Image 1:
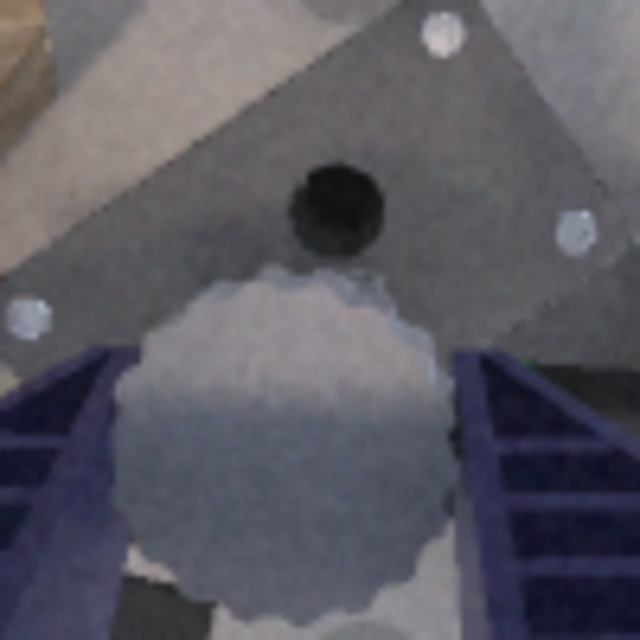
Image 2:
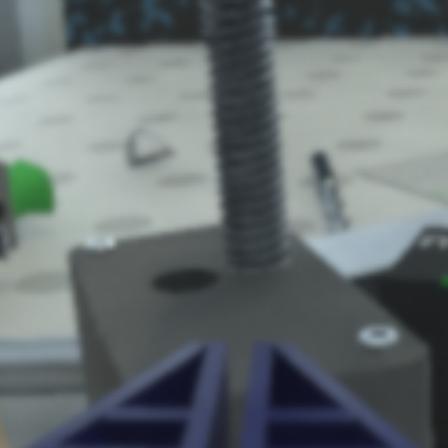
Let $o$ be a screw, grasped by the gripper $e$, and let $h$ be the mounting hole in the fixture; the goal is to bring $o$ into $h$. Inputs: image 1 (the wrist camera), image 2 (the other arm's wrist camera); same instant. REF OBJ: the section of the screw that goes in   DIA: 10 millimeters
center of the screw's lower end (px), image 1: [353, 312]
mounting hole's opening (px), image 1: [337, 212]
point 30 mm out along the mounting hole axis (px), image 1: [326, 235]
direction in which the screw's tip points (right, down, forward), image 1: [0.05, -0.03, 1.00]
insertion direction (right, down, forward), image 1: [0.00, -0.01, 1.00]
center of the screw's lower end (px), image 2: [257, 262]
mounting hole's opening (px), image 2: [185, 280]
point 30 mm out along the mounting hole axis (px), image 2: [166, 76]
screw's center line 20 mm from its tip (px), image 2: [246, 127]
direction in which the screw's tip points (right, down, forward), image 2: [0.06, 0.95, 0.31]
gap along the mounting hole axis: 3 mm
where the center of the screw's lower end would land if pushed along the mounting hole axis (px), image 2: [258, 278]
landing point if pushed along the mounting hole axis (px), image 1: [353, 309]

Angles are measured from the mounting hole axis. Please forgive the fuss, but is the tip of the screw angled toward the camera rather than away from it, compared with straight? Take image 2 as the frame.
No

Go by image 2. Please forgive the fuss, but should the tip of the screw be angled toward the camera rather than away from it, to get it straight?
Yes

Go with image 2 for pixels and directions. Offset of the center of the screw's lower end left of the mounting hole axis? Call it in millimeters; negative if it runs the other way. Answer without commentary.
-11

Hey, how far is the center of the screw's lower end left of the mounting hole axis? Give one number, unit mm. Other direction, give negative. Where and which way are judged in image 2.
-11

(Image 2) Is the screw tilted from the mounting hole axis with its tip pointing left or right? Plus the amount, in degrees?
0°

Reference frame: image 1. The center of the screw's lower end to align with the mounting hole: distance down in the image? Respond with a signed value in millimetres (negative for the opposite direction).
-11

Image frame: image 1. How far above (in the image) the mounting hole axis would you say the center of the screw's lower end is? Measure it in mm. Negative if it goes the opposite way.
-11
